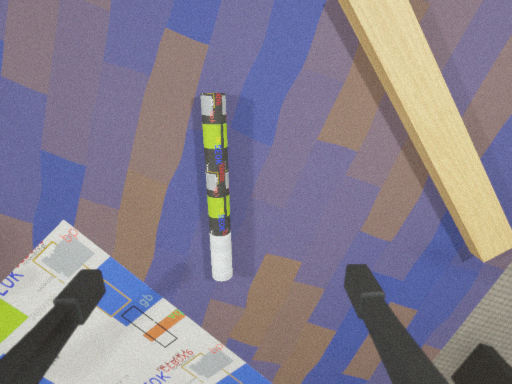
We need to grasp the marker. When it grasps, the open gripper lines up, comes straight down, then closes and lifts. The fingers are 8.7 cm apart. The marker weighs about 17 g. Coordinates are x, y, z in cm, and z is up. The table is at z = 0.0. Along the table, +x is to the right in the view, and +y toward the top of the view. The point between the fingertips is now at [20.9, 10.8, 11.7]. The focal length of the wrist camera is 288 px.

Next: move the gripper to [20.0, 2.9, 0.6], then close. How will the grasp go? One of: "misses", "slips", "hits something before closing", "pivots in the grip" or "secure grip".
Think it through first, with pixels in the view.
Open fingertips: [174, 273] and [280, 271]
Their height above the table: 0.6 cm
Way in: clear.
The fingers overlap it by 1.1 cm from their tips.
Width at the pads: 1.5 cm
Once gripped, the pads press on it head-on.
Weight: about 17 g
Center of mass: [218, 195], 6.9 cm horizontally from the middle of where it's gripped
The pads can hold that.
Answer: secure grip
